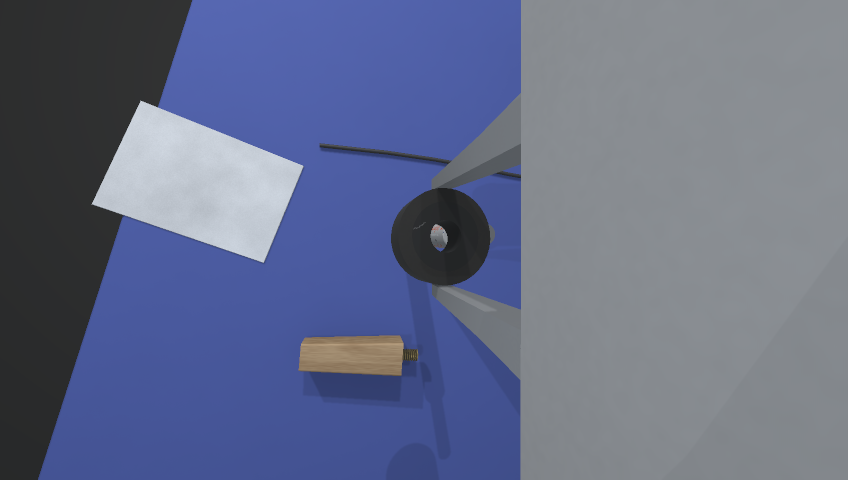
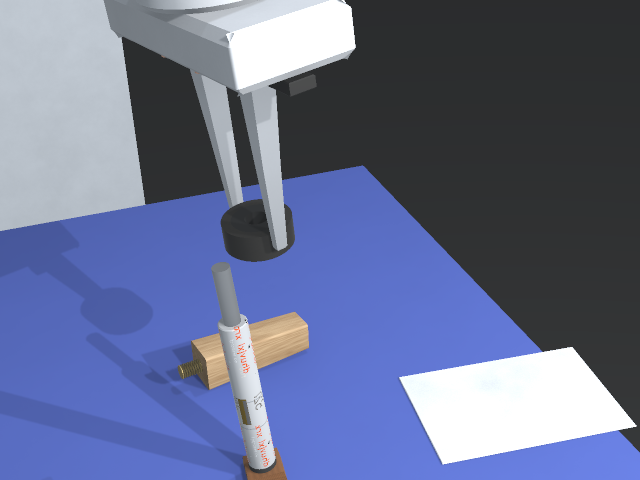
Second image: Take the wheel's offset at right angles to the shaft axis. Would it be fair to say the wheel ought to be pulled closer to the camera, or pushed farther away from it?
pulled
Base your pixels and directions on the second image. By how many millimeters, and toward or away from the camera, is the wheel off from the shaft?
12.3 mm away from the camera.
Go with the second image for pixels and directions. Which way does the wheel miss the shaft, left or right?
right
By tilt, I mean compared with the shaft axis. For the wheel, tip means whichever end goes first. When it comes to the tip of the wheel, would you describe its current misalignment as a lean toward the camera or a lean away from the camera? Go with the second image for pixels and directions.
Away
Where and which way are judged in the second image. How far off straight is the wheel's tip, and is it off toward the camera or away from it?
3°, away from the camera
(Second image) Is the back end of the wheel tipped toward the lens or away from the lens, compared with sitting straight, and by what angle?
Toward the lens, 3°
